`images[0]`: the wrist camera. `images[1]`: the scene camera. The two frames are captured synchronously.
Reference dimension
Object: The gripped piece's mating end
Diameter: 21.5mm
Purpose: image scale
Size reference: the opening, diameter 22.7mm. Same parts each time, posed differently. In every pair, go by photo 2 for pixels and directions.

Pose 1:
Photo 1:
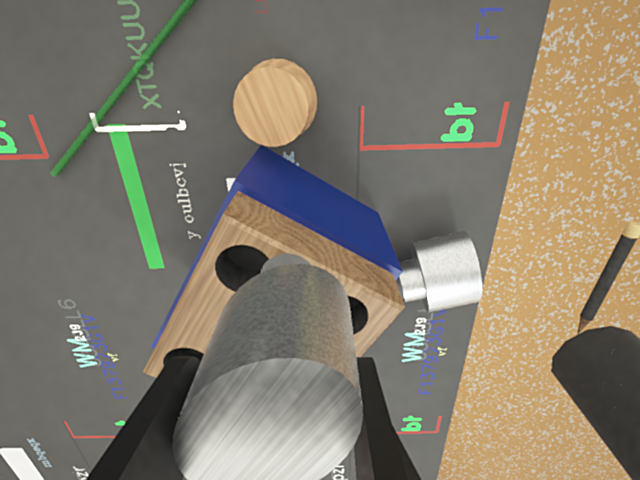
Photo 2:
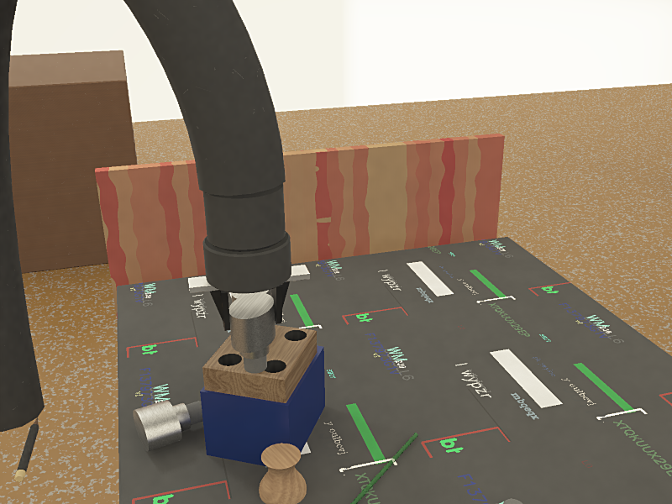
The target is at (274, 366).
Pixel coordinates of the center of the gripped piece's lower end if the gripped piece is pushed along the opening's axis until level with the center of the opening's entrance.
(255, 367)
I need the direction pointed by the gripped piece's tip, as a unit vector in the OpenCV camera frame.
[0.01, 0.92, 0.39]

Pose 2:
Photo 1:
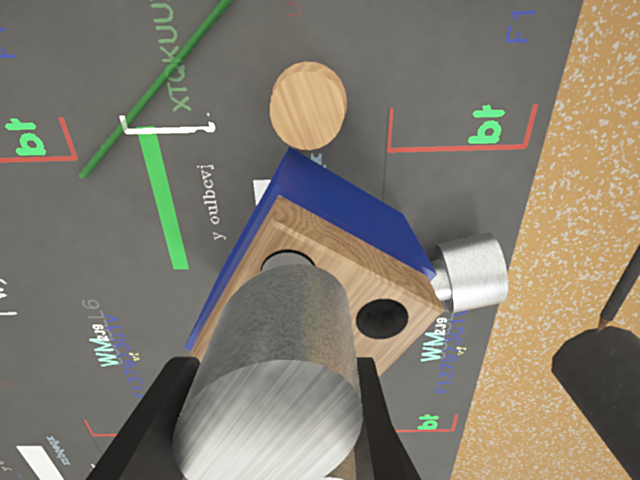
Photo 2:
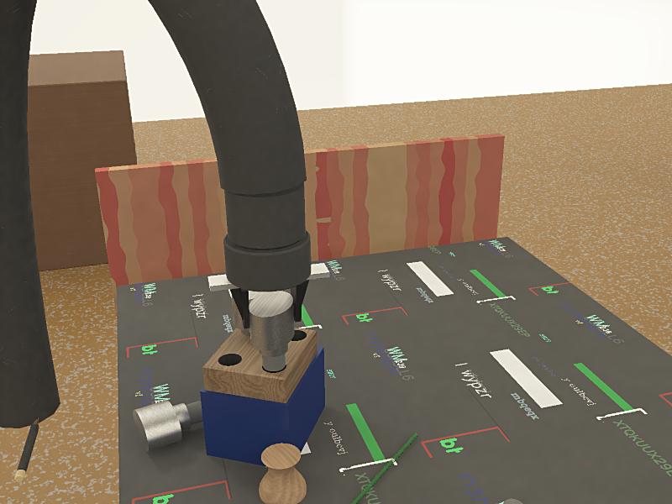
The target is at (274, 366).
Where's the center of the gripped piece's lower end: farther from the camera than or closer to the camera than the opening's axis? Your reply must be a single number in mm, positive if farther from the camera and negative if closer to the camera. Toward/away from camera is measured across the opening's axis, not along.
0
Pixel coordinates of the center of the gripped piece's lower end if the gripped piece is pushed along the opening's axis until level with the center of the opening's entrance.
(274, 366)
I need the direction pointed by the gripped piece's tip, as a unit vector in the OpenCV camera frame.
[0.01, 0.92, 0.39]

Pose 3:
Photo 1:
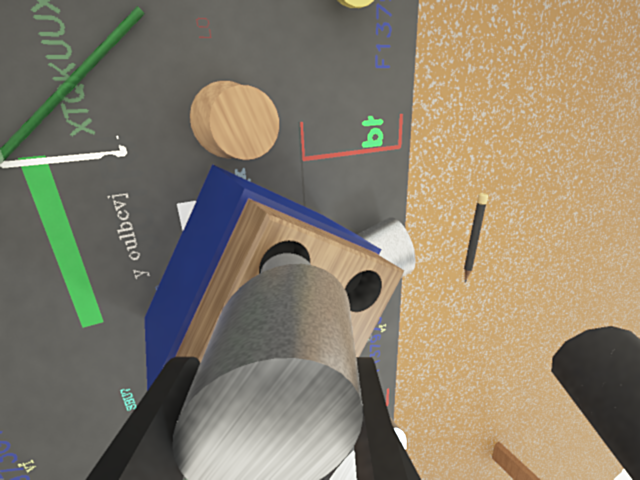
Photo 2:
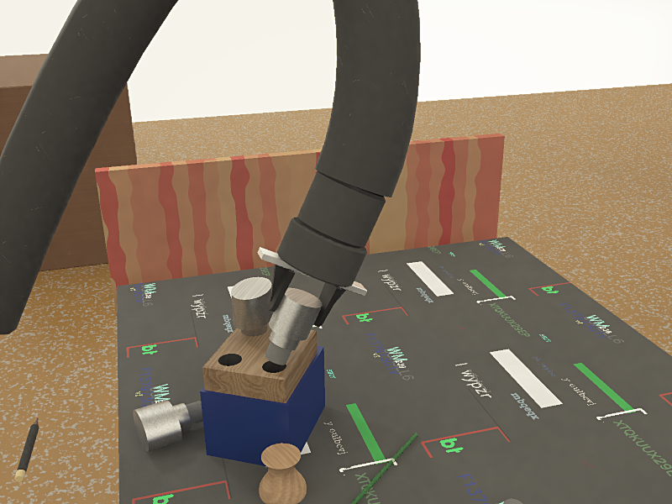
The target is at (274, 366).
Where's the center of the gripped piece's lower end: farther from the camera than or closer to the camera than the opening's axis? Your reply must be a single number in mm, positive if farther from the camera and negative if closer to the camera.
1
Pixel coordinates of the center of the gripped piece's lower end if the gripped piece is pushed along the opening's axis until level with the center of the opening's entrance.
(275, 365)
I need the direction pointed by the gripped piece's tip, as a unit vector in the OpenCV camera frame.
[-0.40, 0.90, 0.17]

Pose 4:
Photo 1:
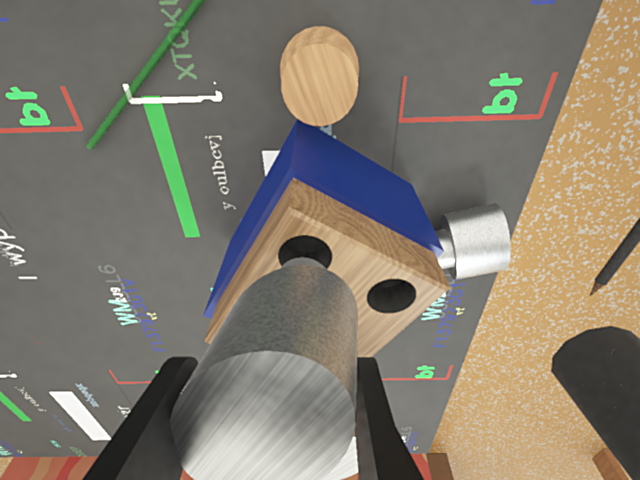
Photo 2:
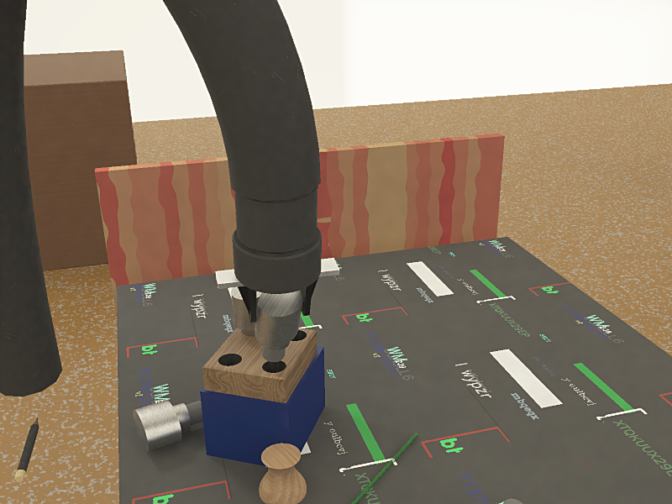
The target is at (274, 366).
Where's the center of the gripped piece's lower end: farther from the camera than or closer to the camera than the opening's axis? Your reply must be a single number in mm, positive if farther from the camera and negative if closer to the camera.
3
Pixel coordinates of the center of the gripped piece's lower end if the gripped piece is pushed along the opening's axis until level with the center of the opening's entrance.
(273, 364)
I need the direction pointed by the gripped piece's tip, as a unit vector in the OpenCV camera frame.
[-0.16, 0.83, 0.53]
